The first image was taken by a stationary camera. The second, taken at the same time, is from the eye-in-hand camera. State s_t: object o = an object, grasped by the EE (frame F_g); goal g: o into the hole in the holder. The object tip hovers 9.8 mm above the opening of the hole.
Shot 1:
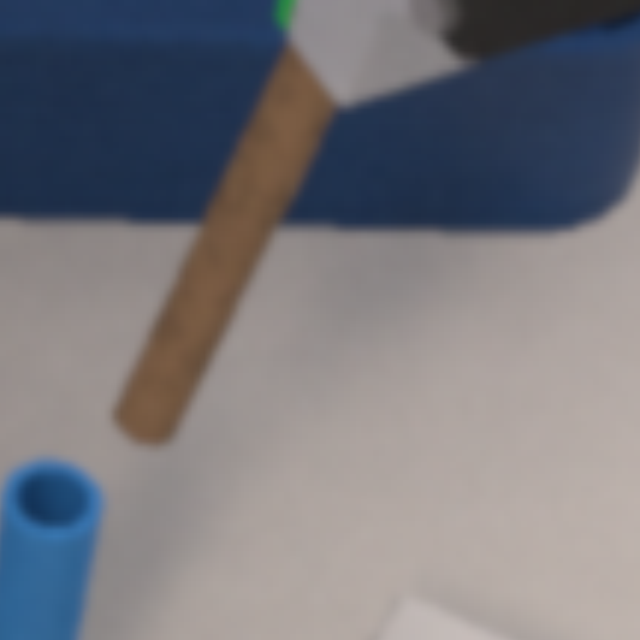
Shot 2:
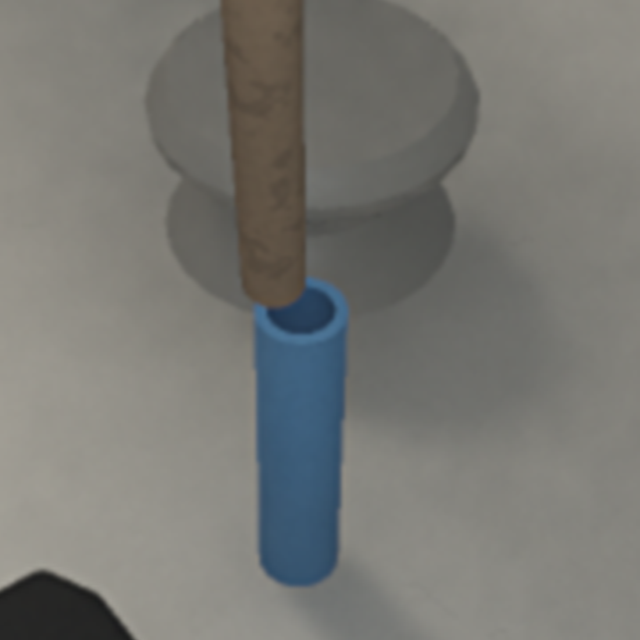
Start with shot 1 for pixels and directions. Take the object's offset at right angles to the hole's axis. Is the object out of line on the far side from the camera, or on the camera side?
On the far side from the camera, 1.8 mm.
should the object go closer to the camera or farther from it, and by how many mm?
closer to the camera, 1.8 mm
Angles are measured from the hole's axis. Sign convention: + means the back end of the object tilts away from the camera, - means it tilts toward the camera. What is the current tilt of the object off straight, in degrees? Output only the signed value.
+7
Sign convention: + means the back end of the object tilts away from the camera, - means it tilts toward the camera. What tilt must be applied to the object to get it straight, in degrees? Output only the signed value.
-7
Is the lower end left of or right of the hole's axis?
Right
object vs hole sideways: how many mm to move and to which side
6.8 mm, left
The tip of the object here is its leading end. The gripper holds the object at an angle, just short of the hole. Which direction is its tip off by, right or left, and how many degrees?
Left, 11 degrees
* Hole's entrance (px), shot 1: (52, 498)
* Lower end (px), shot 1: (141, 427)
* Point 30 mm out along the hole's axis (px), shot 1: (89, 278)
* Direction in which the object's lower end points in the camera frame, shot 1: [-0.27, 0.68, 0.69]
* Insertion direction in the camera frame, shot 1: [-0.05, 0.64, 0.77]
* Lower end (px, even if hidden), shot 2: (274, 284)
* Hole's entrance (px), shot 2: (301, 310)
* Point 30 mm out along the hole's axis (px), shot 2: (303, 60)
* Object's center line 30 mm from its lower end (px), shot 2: (264, 73)
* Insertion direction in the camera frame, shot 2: [0.00, 0.65, 0.76]
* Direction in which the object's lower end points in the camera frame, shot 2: [0.02, 0.46, 0.89]
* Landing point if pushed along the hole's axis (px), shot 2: (274, 358)
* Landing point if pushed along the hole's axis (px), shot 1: (128, 497)
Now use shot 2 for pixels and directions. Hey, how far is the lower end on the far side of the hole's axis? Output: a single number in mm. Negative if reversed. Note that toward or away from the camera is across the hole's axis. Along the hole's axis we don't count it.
-6.5
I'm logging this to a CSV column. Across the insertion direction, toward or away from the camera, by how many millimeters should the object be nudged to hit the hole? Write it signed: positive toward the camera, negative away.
-6.5
